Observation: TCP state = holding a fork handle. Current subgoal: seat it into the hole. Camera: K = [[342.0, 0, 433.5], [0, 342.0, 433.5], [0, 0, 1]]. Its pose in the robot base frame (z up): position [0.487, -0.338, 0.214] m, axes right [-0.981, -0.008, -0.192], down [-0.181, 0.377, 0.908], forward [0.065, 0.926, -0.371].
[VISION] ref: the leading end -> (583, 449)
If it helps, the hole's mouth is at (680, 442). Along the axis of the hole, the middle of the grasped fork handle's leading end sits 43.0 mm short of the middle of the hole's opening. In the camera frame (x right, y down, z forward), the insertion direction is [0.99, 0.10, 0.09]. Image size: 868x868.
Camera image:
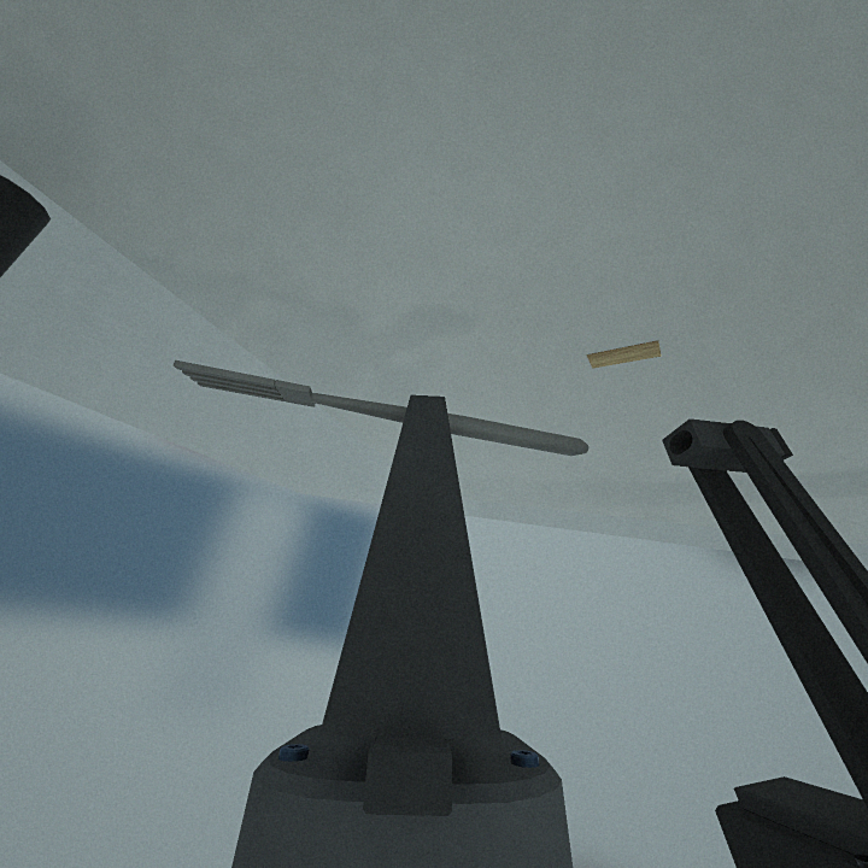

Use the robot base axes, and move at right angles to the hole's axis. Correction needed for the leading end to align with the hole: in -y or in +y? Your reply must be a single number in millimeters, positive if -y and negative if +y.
0.5

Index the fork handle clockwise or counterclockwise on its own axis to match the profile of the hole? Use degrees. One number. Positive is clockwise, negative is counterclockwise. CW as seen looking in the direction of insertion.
-21.8

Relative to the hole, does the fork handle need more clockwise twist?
No.

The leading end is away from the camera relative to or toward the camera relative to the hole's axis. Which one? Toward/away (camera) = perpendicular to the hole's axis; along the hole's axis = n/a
toward

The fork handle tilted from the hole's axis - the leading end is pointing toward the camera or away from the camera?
away

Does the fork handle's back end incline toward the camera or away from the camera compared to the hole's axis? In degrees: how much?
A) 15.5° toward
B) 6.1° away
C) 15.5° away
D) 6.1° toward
D

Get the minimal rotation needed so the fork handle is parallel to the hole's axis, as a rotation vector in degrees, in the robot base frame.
[-1, -2, 7]

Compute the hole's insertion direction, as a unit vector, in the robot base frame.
[-0.98, 0.12, -0.14]

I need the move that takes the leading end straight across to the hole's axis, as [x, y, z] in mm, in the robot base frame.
[0.9, -0.5, -6.9]

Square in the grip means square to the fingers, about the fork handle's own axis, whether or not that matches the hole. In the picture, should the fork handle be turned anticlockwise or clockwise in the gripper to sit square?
anticlockwise
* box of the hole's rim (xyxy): [669, 430, 692, 454]
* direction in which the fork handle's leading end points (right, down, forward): [0.96, 0.17, 0.20]
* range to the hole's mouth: 17.6 cm
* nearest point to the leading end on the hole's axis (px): (582, 432)
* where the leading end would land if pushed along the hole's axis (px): (683, 458)
